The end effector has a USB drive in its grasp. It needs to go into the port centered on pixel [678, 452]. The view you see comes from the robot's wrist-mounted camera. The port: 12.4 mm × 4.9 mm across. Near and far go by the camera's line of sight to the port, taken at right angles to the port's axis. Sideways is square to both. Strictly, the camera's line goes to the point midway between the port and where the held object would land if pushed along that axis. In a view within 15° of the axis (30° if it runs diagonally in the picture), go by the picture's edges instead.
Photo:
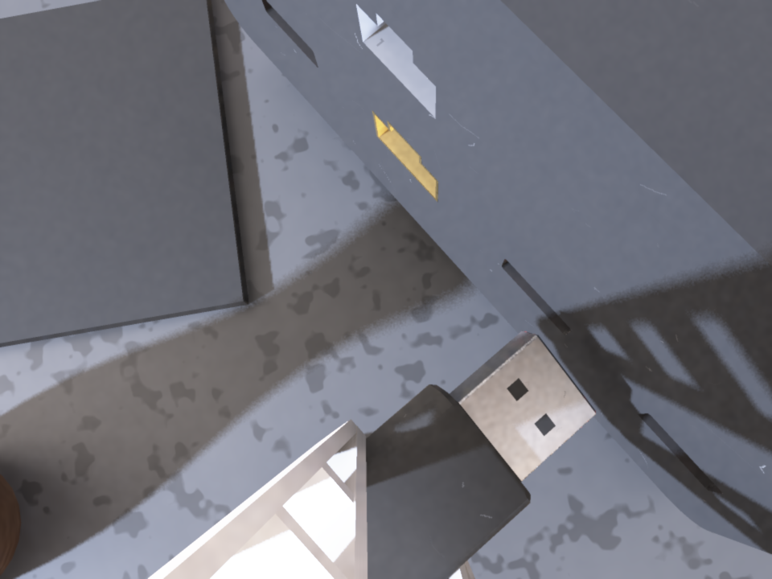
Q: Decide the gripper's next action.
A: Tilt the USB drive's back end 2.6° away from the camera, pivoting on its tip. Roll it 20.6° counterclockwise, as seen from its back end. Move the USB drive 16 mm down in the image and 10 mm away from the camera. Then slide it straight in.
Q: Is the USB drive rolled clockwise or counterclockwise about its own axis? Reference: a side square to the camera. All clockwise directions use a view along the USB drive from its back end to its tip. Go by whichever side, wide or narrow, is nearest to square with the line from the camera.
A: clockwise
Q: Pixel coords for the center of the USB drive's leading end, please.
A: (559, 370)
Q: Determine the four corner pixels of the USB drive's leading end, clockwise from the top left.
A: (522, 329), (538, 333), (598, 413), (580, 405)
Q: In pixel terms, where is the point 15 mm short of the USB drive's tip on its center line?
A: (462, 456)
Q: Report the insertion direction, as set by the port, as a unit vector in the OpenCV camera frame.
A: [0.76, -0.64, 0.08]
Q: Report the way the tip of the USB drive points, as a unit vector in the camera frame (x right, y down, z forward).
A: [0.76, -0.63, 0.13]
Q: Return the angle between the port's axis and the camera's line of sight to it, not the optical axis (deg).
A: 77.1°
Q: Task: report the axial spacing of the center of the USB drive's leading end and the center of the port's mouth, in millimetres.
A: 6 mm
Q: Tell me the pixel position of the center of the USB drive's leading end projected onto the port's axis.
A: (645, 482)
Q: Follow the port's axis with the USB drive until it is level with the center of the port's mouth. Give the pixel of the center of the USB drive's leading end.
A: (595, 339)
